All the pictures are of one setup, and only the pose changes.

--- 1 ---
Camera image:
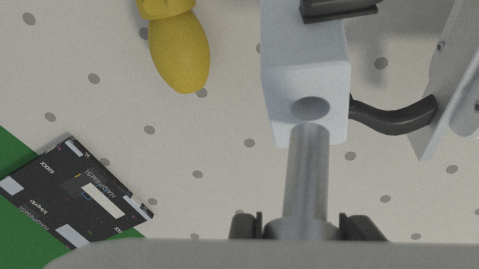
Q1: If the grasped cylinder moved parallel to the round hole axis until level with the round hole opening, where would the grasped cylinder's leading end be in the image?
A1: [308, 115]

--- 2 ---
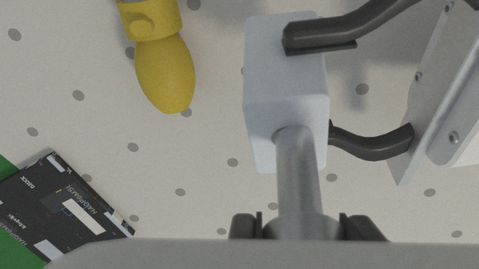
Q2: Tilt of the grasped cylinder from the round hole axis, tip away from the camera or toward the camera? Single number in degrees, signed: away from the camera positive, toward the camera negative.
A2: 3.5
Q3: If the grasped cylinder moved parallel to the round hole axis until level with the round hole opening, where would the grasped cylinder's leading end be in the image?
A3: [294, 135]

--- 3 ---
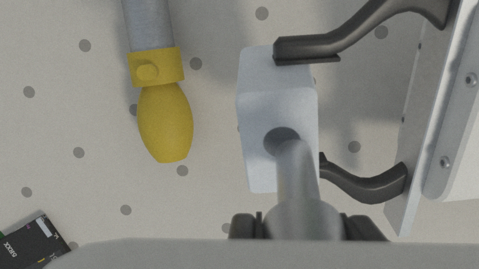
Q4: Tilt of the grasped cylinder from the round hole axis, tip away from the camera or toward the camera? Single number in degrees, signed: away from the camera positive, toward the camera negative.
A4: 0.0
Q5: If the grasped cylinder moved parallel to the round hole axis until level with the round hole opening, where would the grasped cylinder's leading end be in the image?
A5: [293, 152]

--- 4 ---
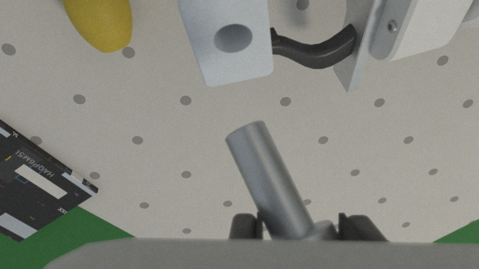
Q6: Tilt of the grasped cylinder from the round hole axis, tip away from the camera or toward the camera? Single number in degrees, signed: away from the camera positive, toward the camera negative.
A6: -22.5
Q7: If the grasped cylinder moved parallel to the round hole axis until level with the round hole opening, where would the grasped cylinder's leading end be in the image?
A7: [228, 47]

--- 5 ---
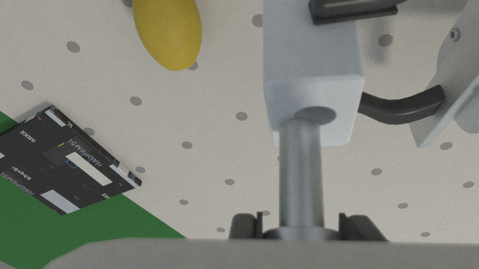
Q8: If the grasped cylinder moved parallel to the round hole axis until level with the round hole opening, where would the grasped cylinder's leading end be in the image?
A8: [299, 125]

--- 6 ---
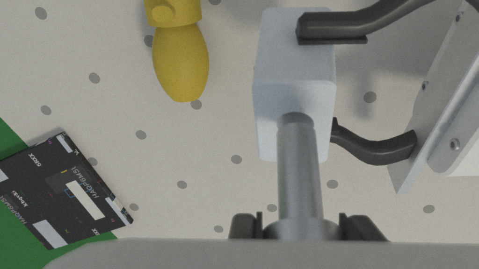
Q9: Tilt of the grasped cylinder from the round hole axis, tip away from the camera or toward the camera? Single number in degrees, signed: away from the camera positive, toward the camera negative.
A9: -4.7
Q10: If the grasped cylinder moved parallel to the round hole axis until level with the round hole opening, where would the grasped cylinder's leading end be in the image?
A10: [296, 116]
